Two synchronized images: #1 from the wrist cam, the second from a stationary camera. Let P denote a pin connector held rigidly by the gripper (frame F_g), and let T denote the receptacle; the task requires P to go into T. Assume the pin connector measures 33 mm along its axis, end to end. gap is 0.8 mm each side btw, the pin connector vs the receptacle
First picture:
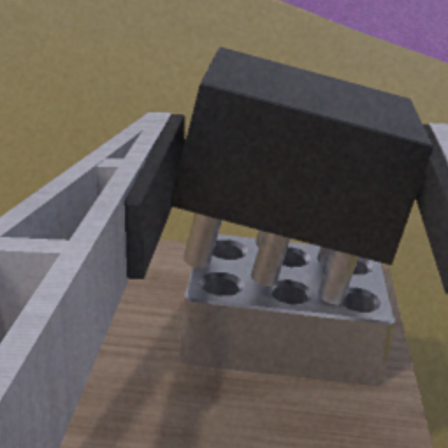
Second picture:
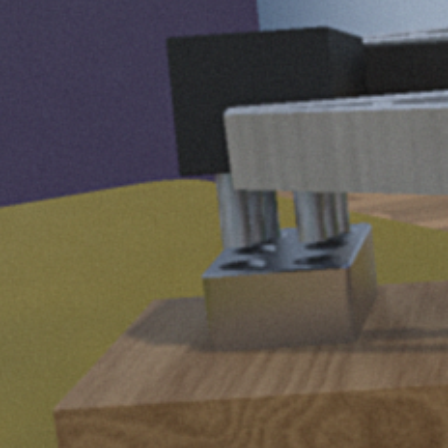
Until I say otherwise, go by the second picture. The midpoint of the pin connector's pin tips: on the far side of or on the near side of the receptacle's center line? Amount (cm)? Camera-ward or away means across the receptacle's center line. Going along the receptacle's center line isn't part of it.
near side, 0.5 cm

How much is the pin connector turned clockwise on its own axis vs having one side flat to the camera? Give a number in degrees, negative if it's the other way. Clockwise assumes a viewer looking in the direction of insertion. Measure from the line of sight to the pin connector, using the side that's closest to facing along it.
10.7

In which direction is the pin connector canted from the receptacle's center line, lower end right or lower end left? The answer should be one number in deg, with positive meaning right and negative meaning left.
-0.9

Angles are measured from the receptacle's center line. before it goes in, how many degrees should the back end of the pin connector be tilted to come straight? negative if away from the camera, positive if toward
+8.5°

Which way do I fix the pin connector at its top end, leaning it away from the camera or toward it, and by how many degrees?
Toward the camera, 8.5°
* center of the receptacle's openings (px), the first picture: (290, 273)
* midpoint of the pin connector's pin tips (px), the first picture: (265, 261)
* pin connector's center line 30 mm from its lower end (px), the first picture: (311, 108)
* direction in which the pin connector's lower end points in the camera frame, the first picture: [-0.26, 0.93, 0.26]
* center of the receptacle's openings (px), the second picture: (290, 247)
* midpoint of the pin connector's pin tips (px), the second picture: (288, 239)
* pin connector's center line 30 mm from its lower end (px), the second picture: (271, 56)
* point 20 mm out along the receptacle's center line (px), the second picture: (277, 129)
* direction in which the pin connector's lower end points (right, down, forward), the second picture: [0.07, 0.99, 0.12]
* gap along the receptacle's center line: 0.2 cm
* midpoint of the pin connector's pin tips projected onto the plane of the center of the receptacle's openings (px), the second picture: (290, 253)
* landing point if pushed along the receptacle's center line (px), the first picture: (264, 272)

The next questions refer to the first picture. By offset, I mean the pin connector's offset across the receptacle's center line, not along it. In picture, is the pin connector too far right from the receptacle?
No
